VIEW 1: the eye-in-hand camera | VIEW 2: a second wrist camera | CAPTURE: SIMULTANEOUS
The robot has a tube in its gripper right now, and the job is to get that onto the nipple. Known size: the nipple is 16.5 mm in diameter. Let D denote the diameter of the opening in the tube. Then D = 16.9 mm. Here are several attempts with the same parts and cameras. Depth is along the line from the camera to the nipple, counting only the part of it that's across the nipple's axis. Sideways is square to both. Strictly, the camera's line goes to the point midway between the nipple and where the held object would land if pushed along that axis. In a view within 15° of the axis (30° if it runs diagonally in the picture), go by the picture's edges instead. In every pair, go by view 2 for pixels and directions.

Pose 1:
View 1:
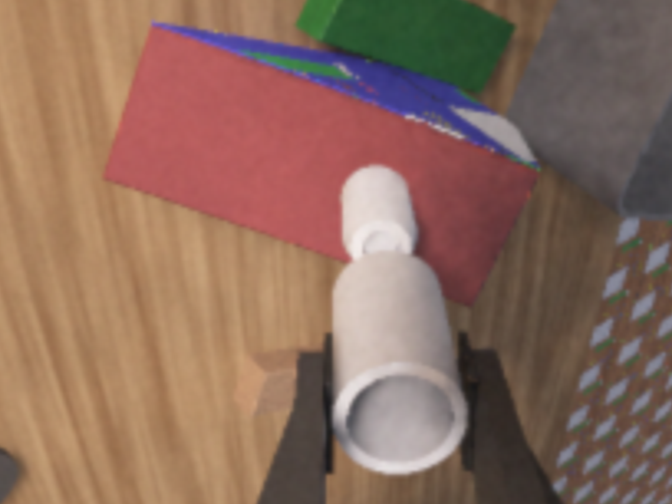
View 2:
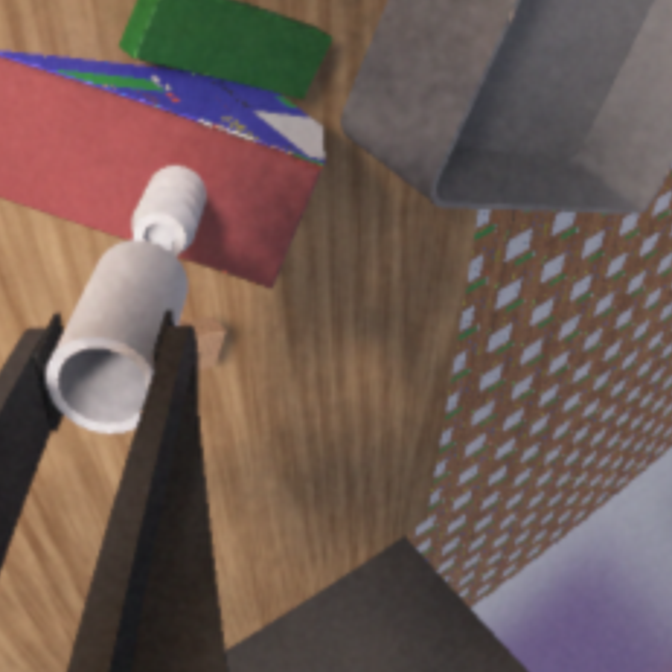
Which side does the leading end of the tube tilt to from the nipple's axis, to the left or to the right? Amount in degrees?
0.0°
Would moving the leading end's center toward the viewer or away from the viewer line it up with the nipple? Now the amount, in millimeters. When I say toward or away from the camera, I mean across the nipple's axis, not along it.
0.0 mm
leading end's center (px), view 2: (141, 282)
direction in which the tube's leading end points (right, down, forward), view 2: [-0.02, -0.51, 0.86]

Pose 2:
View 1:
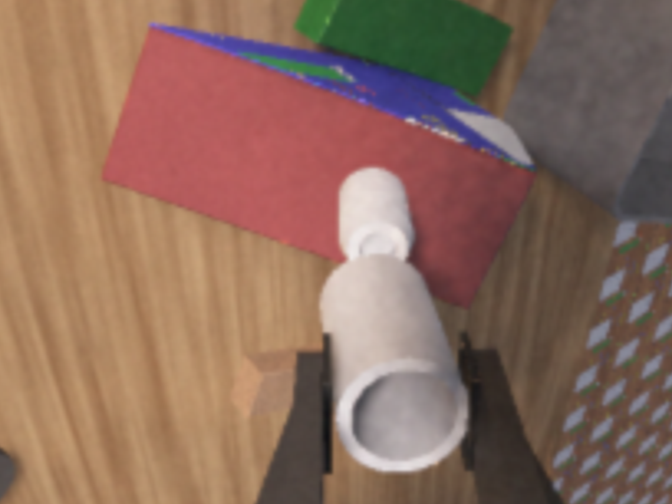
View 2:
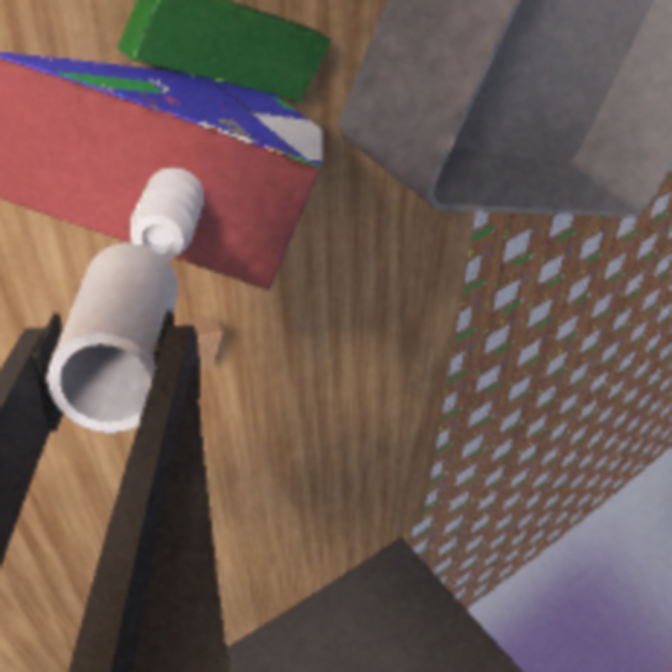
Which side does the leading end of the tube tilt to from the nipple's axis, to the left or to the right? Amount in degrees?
3.0° left
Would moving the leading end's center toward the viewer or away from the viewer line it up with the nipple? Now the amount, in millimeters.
0.9 mm toward
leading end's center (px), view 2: (131, 286)
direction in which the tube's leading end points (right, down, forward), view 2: [-0.09, -0.48, 0.87]

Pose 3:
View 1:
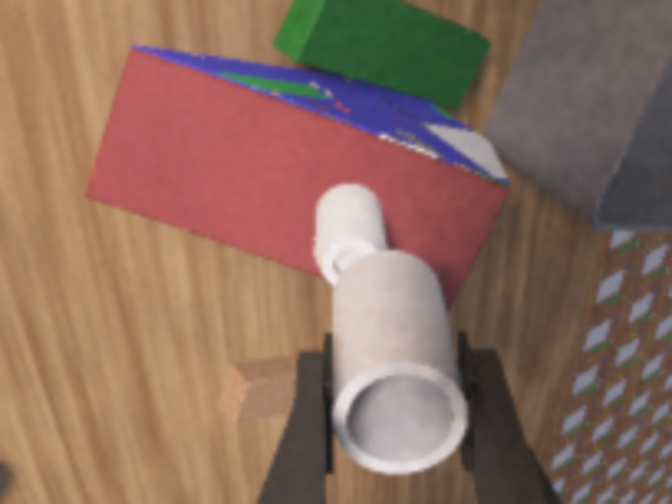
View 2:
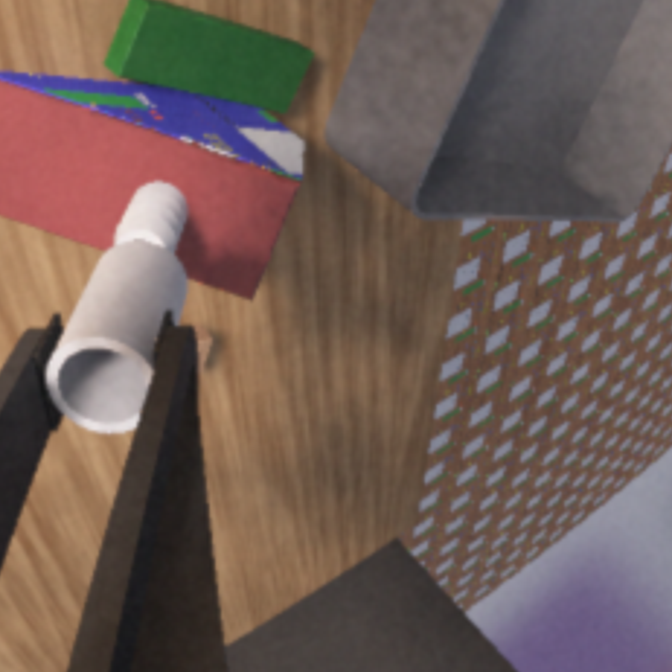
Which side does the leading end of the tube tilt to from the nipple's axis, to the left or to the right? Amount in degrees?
0.0°
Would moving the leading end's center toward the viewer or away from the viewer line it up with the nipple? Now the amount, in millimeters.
8.3 mm away
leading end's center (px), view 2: (141, 282)
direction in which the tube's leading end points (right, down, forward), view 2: [-0.02, -0.51, 0.86]

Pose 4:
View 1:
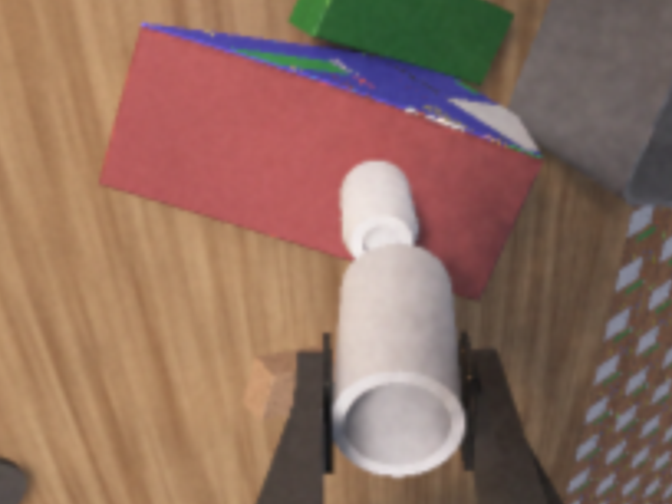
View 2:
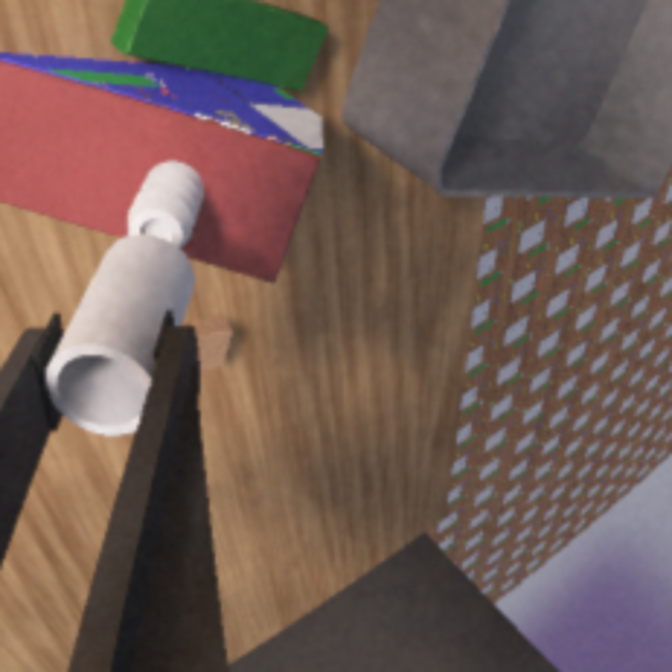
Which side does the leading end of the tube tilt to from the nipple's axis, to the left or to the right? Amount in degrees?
1.1° right
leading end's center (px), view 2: (148, 275)
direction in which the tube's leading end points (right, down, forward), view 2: [0.04, -0.57, 0.82]

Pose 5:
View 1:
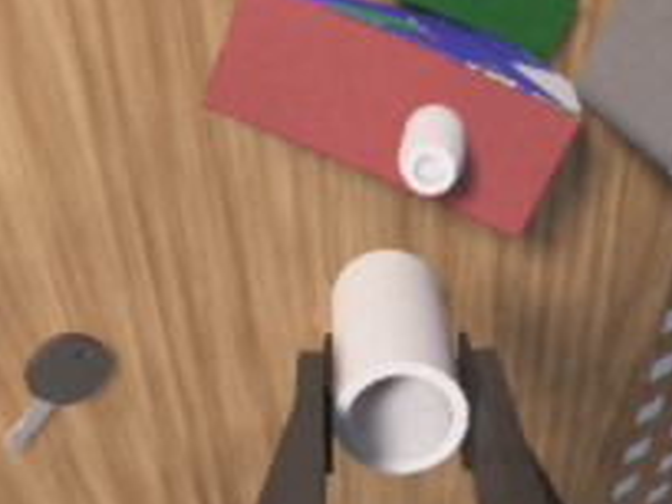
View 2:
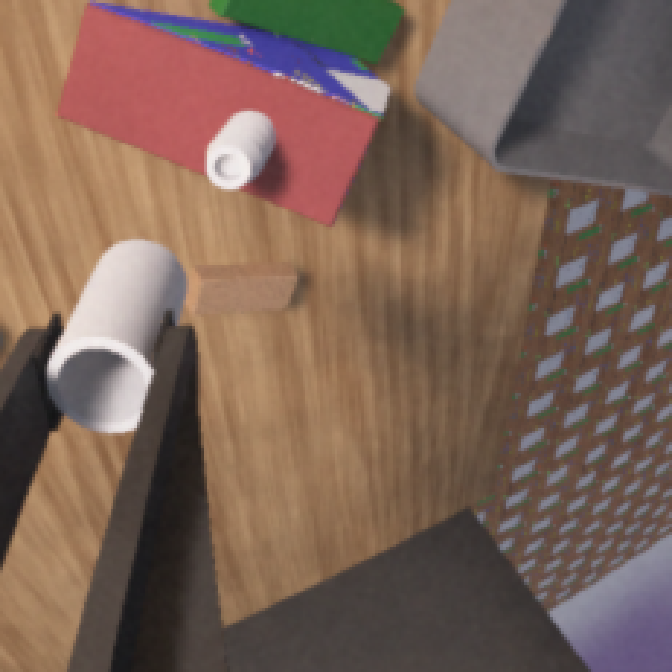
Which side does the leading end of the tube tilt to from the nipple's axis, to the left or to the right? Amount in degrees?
8.4° left
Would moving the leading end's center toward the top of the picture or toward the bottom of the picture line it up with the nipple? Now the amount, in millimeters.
3.8 mm up
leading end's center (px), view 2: (141, 282)
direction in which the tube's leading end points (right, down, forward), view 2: [-0.02, -0.51, 0.86]

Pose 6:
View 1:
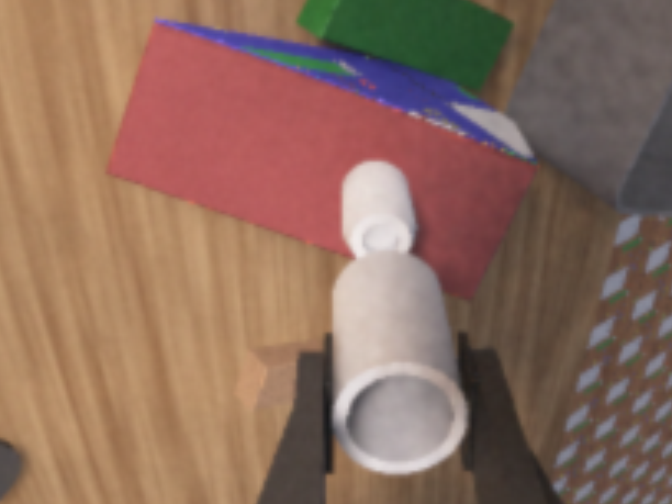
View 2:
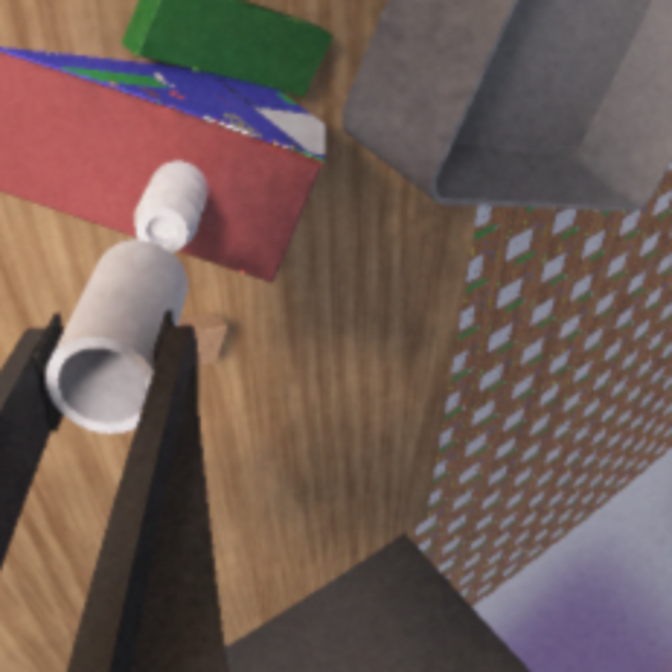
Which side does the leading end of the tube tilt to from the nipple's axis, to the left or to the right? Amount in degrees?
0.1° left
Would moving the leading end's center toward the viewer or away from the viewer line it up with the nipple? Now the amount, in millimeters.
0.1 mm toward
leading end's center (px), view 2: (141, 282)
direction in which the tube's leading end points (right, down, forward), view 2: [-0.02, -0.51, 0.86]
